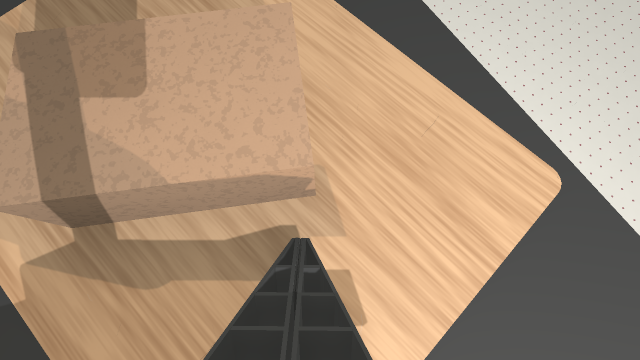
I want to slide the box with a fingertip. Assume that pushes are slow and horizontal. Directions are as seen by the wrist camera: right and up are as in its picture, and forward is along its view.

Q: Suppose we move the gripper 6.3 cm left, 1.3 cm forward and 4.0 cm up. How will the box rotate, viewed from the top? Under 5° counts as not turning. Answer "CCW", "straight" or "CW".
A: CW
